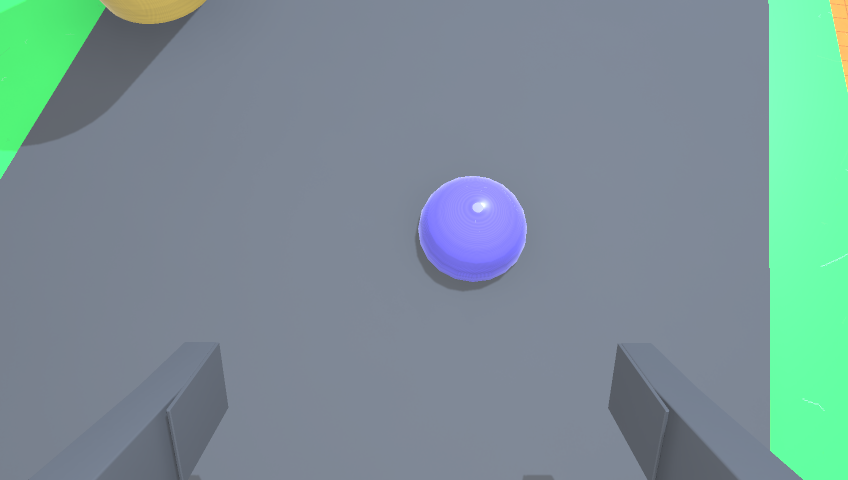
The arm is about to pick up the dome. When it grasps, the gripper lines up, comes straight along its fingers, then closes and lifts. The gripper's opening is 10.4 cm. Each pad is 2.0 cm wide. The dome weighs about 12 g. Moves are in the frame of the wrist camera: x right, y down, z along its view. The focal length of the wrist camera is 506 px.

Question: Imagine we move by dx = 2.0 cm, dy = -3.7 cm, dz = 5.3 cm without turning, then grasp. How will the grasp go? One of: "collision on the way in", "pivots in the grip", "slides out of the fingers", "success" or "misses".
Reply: slides out of the fingers

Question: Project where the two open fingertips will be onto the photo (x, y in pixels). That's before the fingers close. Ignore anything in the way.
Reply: (335, 237) and (613, 239)

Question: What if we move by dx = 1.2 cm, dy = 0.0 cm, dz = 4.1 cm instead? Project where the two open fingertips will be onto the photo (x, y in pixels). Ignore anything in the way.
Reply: (305, 344) and (603, 344)

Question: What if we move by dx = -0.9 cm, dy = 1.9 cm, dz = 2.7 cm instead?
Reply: (228, 412) and (553, 412)
